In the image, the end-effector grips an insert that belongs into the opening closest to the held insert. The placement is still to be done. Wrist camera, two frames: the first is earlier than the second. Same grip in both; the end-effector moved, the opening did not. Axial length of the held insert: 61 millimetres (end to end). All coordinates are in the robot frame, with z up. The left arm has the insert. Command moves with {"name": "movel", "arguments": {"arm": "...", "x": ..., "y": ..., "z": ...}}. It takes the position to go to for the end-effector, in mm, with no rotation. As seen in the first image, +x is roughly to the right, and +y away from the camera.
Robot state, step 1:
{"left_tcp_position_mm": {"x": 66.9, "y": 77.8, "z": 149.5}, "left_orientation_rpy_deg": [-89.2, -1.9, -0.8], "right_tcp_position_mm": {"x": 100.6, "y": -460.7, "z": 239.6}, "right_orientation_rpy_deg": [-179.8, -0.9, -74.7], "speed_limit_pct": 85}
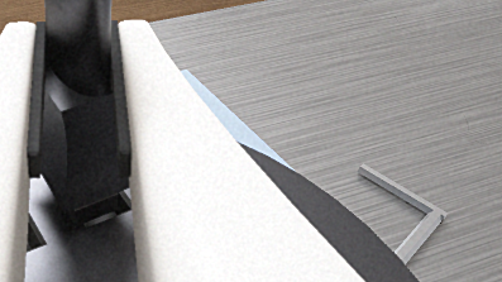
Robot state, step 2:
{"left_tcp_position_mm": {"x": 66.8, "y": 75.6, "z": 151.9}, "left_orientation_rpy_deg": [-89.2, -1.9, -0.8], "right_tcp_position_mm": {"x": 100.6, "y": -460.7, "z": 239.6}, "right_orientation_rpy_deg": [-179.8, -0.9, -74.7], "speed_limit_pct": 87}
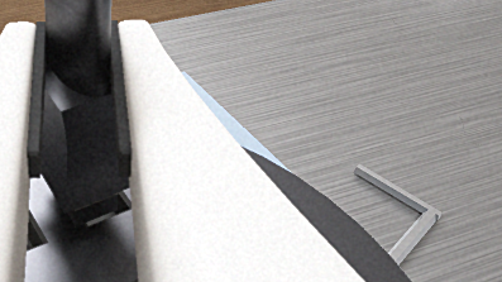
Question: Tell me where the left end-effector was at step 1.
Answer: {"x": 66.9, "y": 77.8, "z": 149.5}

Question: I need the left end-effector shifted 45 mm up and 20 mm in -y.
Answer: {"name": "movel", "arguments": {"arm": "left", "x": 66.8, "y": 55.6, "z": 196.9}}
